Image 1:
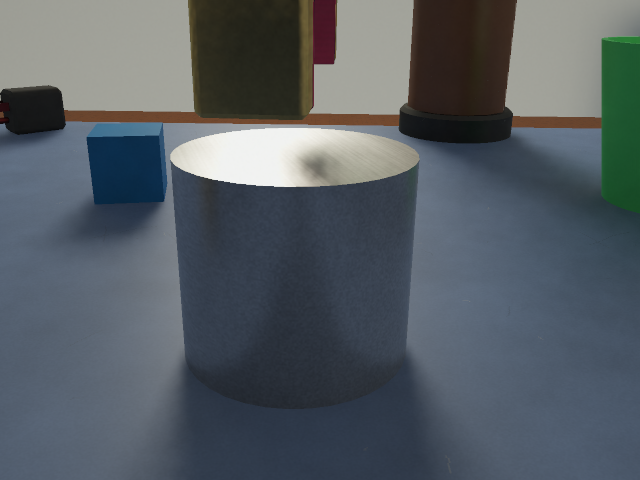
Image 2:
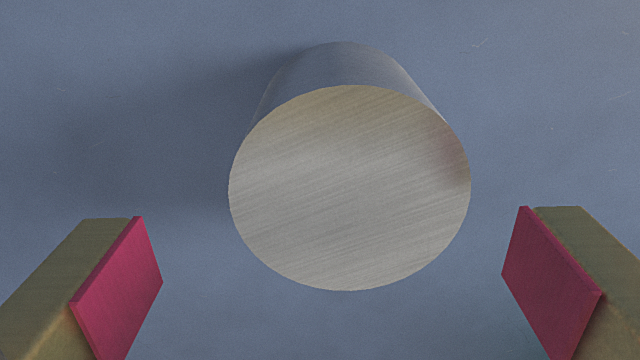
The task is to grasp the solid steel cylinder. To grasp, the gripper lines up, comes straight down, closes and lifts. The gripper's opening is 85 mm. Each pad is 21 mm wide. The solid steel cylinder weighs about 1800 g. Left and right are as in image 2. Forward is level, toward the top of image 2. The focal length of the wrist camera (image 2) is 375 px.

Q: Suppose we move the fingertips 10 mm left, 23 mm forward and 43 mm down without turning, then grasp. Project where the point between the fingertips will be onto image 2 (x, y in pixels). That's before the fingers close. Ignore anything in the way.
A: [295, 99]

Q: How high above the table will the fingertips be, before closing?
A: 40 mm

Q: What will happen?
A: A finger hits the solid steel cylinder on the way in.
